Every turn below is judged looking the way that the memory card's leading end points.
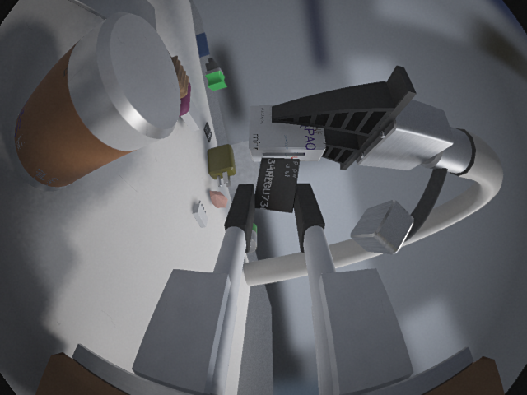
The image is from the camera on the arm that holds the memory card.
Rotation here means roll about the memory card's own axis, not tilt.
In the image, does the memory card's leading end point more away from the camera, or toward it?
away

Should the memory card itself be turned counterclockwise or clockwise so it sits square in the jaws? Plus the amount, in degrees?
clockwise, 17 degrees

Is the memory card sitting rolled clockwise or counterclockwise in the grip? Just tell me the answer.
counterclockwise
